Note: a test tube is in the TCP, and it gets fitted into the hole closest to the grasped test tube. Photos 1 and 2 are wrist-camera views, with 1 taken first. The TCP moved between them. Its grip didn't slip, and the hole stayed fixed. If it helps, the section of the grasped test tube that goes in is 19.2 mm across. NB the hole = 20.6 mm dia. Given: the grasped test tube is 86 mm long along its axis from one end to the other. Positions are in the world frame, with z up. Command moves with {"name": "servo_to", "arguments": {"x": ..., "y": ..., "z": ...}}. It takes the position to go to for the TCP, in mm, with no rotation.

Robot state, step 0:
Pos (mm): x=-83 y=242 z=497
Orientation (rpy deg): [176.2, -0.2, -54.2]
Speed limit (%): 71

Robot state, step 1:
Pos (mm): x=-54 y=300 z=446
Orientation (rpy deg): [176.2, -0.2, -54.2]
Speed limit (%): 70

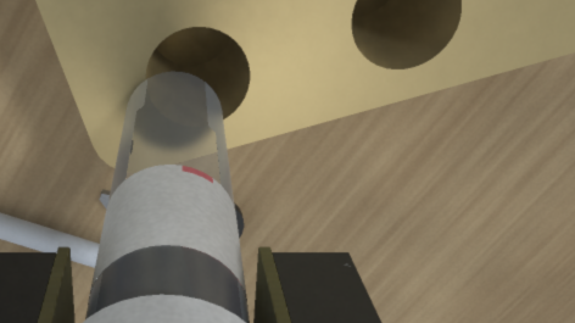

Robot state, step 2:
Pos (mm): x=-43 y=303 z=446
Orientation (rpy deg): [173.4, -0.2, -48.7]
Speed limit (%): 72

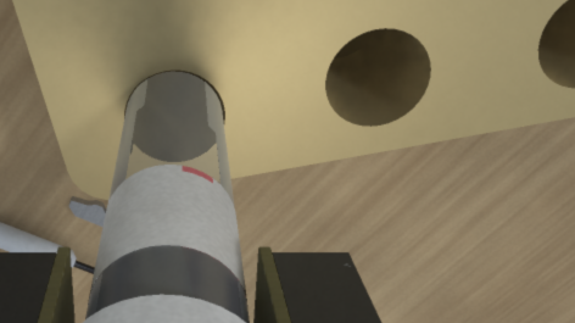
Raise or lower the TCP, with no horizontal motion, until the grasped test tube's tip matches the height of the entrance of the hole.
{"name": "servo_to", "arguments": {"x": -43, "y": 303, "z": 444}}
